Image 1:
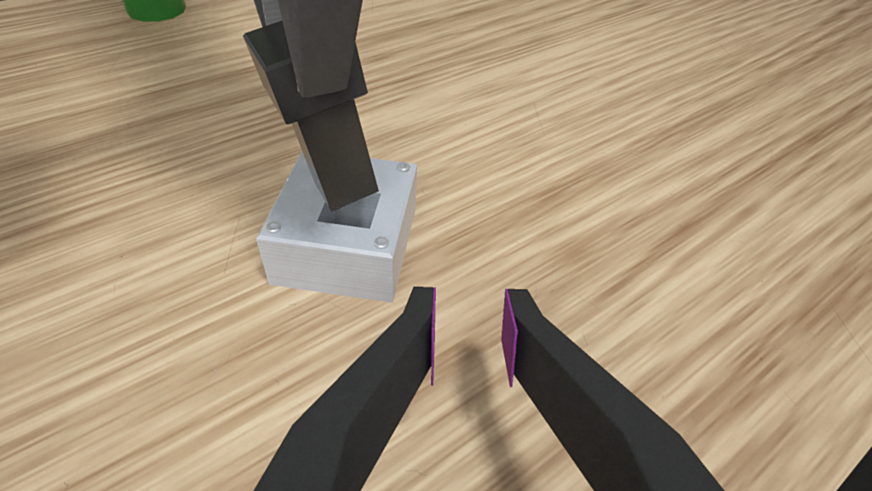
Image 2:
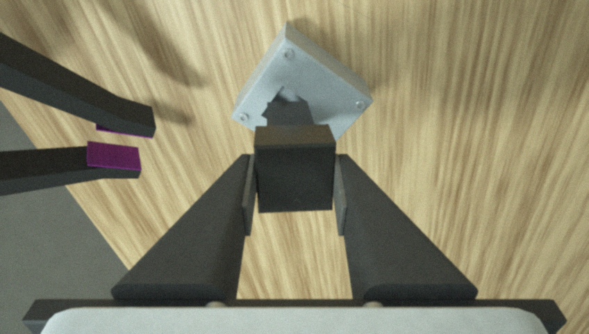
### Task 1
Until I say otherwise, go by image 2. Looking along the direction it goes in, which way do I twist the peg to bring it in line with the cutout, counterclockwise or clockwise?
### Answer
Twist it 35.4° clockwise.
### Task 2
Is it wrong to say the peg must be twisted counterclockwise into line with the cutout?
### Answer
Yes
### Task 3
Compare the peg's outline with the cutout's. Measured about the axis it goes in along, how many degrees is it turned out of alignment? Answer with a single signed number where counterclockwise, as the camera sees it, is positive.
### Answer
+35.4 degrees
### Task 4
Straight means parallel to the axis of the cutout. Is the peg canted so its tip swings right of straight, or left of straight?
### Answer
Left
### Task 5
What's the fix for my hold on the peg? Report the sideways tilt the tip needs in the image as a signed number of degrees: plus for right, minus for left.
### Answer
3.3°
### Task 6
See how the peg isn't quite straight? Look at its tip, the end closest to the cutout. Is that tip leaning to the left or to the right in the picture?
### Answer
Left
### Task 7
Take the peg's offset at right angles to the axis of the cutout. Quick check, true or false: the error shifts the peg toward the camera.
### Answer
True
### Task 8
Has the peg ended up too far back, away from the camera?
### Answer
No
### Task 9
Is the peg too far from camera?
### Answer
No
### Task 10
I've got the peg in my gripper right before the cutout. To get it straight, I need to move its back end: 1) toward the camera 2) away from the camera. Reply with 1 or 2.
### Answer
2
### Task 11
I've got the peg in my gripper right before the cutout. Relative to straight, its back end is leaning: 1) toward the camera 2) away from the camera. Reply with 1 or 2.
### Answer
1
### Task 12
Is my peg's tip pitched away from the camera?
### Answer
Yes.
